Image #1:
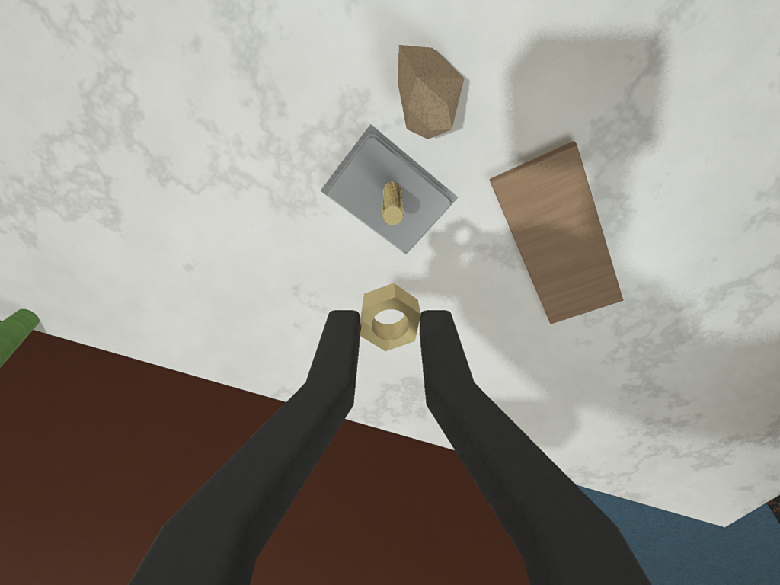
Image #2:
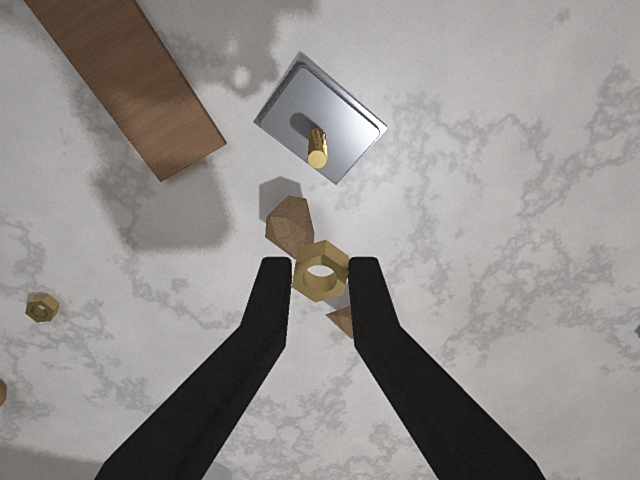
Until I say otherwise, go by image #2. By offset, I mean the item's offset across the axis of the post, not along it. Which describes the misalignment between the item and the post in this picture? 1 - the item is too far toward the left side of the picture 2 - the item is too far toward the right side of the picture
2
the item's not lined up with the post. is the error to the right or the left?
to the right
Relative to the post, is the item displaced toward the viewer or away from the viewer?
Away from the viewer
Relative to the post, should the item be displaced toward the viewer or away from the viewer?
Toward the viewer
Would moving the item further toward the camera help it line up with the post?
Yes
